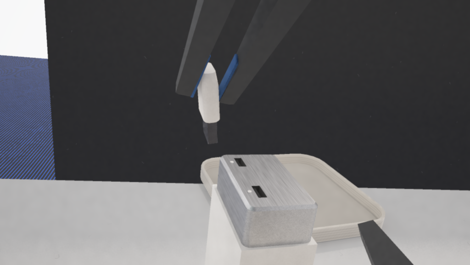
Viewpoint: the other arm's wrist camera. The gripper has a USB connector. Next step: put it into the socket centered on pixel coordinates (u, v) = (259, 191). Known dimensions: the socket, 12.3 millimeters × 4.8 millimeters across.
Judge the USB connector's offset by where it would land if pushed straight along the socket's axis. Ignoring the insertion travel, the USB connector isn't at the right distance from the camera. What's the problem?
It's too close to the camera.
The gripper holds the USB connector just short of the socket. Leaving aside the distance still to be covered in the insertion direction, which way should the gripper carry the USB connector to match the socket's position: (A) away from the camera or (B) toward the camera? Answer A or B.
A
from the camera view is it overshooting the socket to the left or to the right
to the left
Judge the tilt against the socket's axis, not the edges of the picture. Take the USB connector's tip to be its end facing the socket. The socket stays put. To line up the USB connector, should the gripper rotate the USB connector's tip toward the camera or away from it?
Rotate the tip 12° toward the camera.
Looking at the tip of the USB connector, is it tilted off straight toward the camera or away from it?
Away
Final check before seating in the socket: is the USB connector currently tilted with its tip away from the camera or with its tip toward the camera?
It is tilted with its tip 12° away from the camera.
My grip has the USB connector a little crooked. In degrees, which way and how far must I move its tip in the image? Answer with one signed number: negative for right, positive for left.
6°
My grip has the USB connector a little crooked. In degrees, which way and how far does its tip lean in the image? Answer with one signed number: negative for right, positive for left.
-6°
